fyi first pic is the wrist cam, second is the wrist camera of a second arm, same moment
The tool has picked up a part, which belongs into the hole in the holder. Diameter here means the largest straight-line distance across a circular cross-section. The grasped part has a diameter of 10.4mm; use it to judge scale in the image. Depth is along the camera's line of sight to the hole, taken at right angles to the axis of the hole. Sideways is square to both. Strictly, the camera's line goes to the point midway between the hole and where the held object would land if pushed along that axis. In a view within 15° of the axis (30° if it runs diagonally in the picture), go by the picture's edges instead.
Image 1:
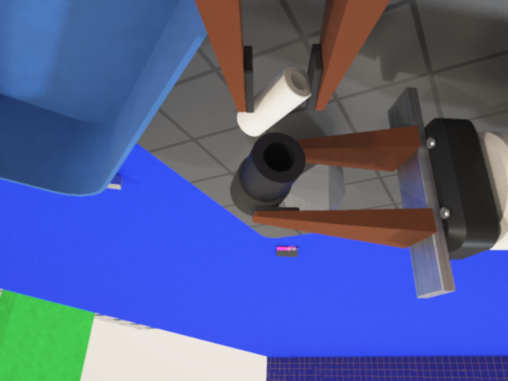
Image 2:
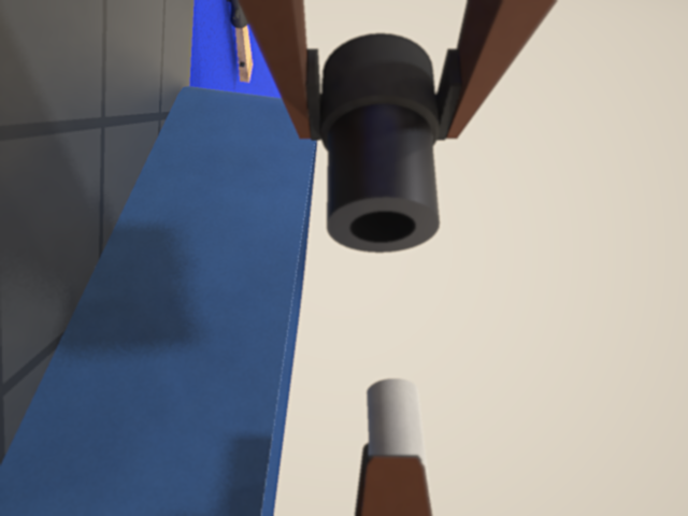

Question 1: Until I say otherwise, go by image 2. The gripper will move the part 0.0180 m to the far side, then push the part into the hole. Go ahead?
Not yet. That move goes the wrong way. Swing the part's back end 18° to the far side, pivoting on its tip. Shift the part 0.0180 m to the near side. Then push it straight in.
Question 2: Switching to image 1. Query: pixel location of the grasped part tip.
(250, 121)
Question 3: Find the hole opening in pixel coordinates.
(279, 156)
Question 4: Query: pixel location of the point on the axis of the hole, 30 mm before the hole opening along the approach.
(304, 118)
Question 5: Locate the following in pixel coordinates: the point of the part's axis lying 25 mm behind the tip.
(297, 82)
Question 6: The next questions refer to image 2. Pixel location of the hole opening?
(382, 227)
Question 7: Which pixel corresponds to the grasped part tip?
(392, 392)
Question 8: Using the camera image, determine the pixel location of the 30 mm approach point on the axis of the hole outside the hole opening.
(388, 380)
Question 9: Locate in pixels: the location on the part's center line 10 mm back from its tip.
(395, 439)
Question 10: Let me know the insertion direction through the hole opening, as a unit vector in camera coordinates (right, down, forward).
[0.00, -0.89, 0.45]
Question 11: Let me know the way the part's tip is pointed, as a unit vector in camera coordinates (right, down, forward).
[-0.01, -0.70, 0.71]
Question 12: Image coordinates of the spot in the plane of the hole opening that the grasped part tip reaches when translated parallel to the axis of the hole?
(387, 266)
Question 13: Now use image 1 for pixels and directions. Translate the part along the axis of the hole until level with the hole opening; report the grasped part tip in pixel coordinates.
(234, 158)
